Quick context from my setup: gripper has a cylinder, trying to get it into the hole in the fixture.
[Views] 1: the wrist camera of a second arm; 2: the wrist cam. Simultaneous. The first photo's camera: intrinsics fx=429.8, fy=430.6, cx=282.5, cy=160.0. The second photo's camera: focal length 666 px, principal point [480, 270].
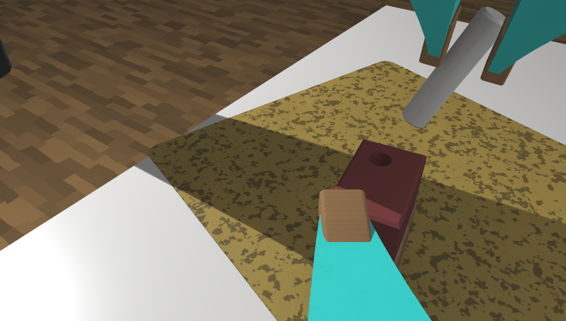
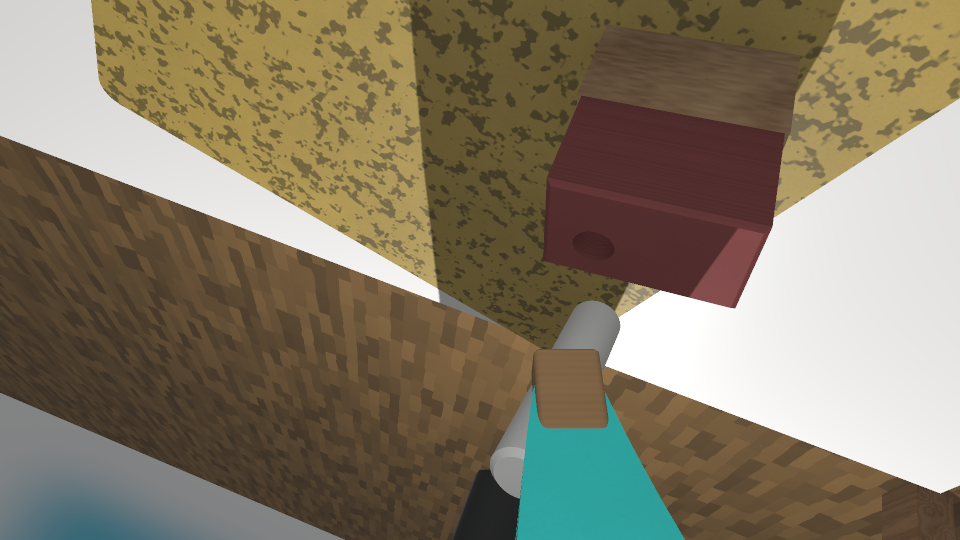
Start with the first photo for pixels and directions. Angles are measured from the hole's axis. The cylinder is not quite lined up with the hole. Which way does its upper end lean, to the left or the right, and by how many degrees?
To the right, 23°

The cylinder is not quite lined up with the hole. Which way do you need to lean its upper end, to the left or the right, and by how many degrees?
To the left, 23°

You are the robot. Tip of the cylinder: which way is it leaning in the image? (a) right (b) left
b

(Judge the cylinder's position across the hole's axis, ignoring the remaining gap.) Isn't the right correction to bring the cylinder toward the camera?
No

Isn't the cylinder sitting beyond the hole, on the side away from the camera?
No

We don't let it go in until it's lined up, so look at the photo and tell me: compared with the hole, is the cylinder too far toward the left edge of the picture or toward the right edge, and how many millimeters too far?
Toward the right edge, 11.1 mm

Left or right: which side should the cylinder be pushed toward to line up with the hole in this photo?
left
